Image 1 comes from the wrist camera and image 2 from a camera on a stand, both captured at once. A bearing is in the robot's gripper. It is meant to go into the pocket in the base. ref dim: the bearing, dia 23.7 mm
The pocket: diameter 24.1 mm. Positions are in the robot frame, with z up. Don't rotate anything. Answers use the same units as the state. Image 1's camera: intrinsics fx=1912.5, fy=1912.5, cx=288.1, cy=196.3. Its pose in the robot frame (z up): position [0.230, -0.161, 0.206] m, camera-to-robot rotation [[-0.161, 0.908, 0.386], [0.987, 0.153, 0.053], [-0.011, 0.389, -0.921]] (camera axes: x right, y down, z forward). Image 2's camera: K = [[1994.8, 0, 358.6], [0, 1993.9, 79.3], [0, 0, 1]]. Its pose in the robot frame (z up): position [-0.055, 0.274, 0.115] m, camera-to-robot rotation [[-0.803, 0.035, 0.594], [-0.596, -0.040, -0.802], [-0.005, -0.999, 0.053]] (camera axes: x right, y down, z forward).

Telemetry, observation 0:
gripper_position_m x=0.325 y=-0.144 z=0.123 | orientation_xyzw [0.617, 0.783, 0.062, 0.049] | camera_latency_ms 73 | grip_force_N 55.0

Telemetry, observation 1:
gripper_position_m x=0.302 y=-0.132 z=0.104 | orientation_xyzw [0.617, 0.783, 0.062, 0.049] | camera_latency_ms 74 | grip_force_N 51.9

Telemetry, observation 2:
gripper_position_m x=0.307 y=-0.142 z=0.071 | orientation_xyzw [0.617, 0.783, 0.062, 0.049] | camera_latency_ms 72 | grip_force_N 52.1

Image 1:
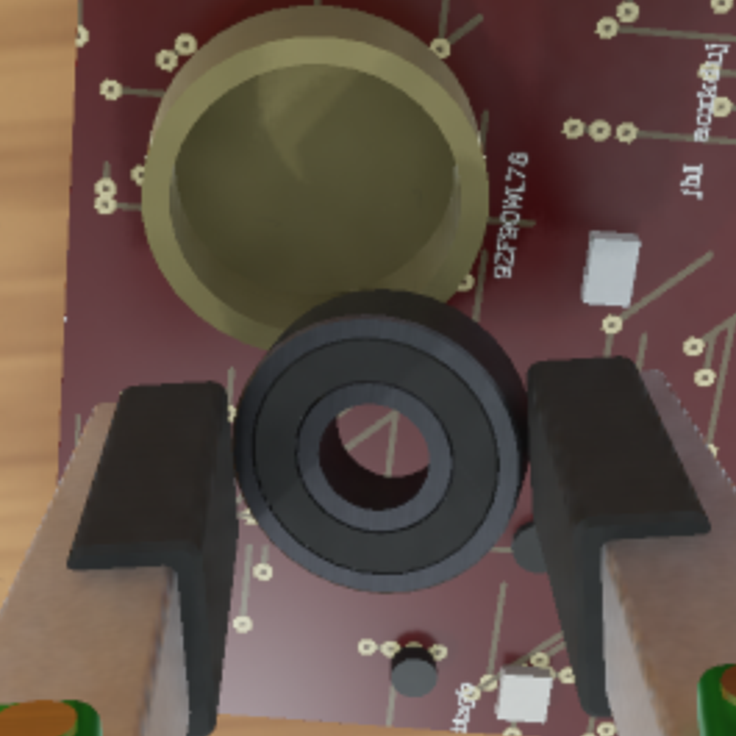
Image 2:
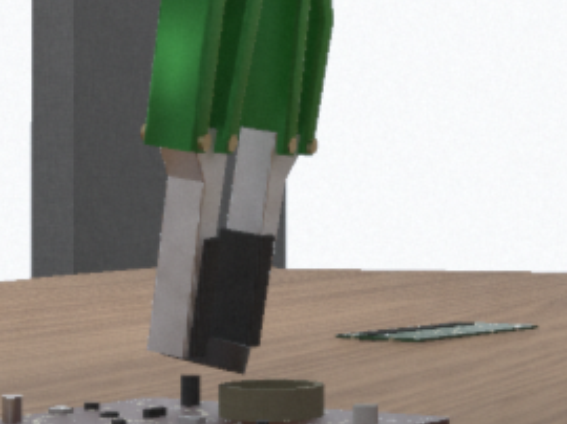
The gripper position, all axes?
x=0.307 y=-0.142 z=0.071
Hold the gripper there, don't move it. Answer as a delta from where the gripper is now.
x=0.000 y=0.000 z=0.000
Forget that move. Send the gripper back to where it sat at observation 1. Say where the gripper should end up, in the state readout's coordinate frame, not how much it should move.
x=0.302 y=-0.132 z=0.104
